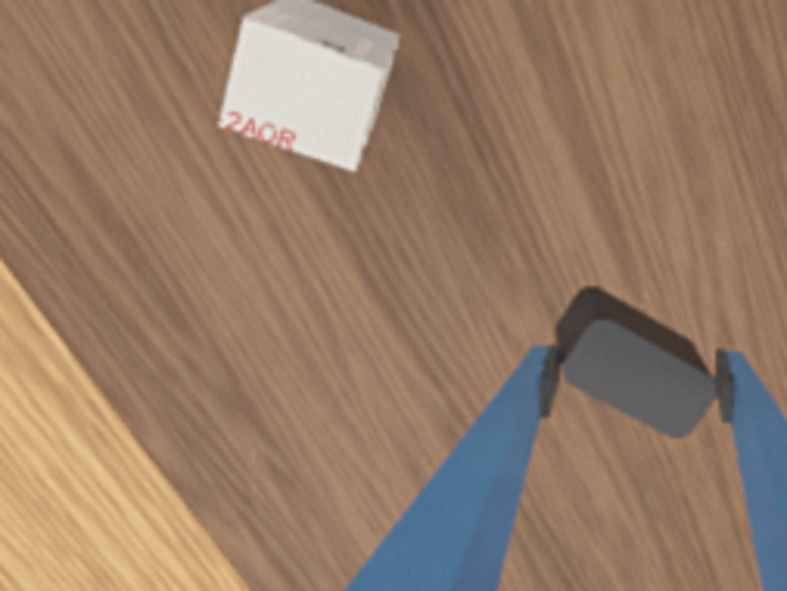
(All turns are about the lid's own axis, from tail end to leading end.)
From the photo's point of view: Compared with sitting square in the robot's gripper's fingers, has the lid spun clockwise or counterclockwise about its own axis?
Clockwise
